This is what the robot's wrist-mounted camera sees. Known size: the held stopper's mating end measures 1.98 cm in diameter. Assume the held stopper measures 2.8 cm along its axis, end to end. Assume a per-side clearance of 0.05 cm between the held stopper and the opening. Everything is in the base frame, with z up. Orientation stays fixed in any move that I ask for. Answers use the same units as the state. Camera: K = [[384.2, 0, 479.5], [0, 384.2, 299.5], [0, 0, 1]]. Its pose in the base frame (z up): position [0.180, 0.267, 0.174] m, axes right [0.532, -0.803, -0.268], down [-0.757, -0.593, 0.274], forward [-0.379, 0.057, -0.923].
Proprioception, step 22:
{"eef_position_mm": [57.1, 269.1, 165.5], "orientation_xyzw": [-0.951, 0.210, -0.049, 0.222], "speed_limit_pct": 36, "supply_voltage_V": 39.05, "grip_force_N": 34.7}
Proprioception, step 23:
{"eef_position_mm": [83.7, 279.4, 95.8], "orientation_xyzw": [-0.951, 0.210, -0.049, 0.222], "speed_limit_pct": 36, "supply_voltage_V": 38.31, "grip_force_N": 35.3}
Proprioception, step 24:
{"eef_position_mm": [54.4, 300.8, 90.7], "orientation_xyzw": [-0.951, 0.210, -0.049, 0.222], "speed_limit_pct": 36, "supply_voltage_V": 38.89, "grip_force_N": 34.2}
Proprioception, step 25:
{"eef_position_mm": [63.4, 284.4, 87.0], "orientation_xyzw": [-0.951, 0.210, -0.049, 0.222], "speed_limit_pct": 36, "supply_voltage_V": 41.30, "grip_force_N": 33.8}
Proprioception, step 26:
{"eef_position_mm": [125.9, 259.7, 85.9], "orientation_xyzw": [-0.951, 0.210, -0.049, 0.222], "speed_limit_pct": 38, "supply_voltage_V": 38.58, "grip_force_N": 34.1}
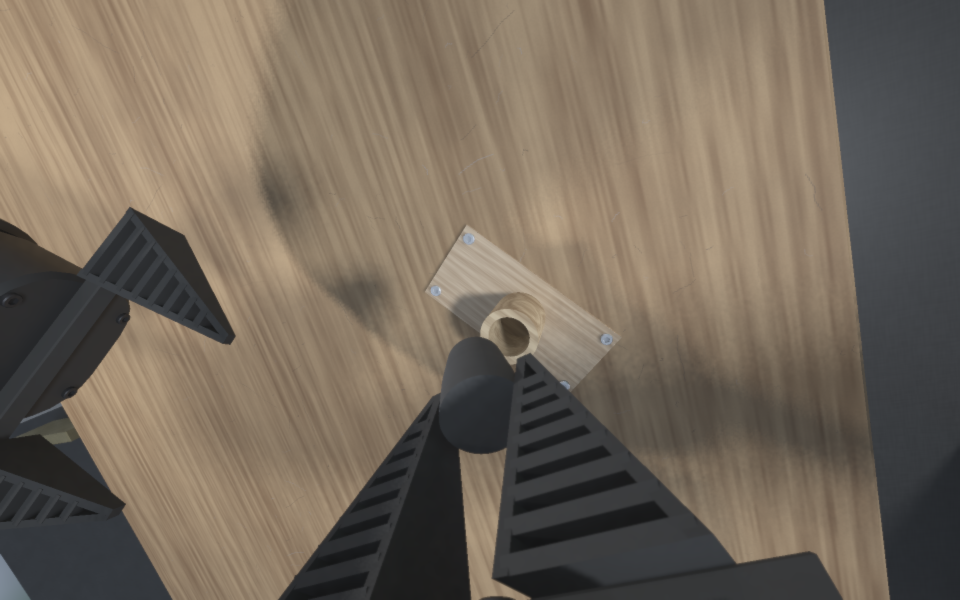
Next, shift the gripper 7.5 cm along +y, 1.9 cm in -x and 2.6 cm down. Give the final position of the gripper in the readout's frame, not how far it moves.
[106.9, 334.7, 59.9]

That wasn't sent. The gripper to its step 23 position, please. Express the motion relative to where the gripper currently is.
[-42.2, 19.7, 9.9]
